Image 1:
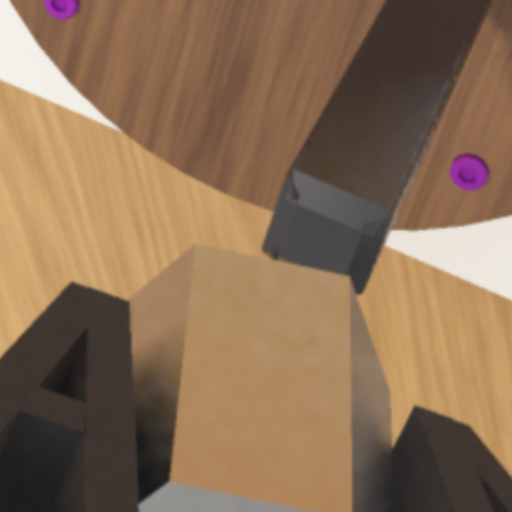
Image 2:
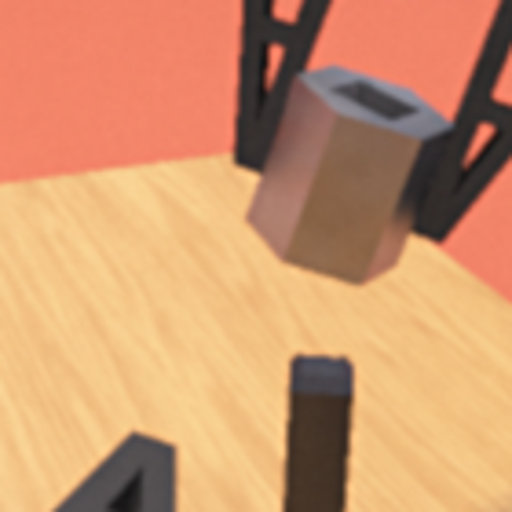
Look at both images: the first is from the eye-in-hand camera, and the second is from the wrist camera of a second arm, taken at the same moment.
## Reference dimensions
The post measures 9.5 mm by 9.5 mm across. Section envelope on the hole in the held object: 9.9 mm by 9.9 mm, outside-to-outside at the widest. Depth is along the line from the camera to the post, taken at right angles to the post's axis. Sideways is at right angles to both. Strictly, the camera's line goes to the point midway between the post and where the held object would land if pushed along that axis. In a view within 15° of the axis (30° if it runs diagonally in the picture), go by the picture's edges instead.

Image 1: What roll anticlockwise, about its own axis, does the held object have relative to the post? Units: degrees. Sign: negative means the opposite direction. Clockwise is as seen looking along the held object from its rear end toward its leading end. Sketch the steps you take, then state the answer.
Across its leading end, its midline runs from [144, 283] to [337, 426]
Matched to the post, that would run from [115, 326] to [369, 386]
So it's rolled about 28° clockwise
Answer: -28

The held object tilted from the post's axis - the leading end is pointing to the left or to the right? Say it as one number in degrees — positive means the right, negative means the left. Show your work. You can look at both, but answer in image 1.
Leading end at [242, 356]
10 mm back along its center line: [236, 457]
If it were straight, that would be at [197, 442]
The difference has a component of 40.7 px to the right
At about 14.6 px/mm, that's 40.7 / 14.6 = 2.8 mm
Its rear end leans asin(2.8 / 10) = 16° that way, so its leading end points to the left
Answer: -16

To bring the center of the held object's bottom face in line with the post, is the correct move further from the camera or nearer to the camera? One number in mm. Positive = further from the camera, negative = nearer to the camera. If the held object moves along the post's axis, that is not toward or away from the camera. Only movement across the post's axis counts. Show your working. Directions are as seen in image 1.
Image 1: leading end at [242, 356], post at [319, 244]
Image 2: leading end at [320, 244], post at [322, 365]
Let g be the gap along the axis, d the offset away from image 1's camera, and s the offset to the right in image 1
s ≈ -1.4 mm
In image 1 it looks 10.0 mm out along the axis: 0.6 g + 0.8 d + 0.01 s = 10.0
In image 2 it looks 16.7 mm out along the axis: 0.87 g - 0.5 d - 0.04 s = 16.7
Solving: g = 18.4 mm, d = -1.3 mm
Answer: 1.3

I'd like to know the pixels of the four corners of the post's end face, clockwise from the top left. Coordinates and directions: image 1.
[289, 190], [376, 227], [349, 298], [264, 261]

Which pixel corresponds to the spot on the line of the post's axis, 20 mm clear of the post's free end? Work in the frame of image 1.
[245, 391]

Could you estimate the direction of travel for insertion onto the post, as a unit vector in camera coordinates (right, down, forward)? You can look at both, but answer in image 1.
[0.35, -0.40, 0.85]

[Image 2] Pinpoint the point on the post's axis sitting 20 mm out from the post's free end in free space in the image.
[329, 239]

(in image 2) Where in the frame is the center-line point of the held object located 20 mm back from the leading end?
[369, 117]

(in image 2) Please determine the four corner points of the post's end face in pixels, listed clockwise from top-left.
[295, 350], [349, 353], [349, 380], [294, 377]

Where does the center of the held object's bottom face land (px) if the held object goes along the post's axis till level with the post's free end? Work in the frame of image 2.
[313, 359]

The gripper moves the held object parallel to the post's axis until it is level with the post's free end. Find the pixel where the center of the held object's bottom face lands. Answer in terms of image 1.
[311, 224]
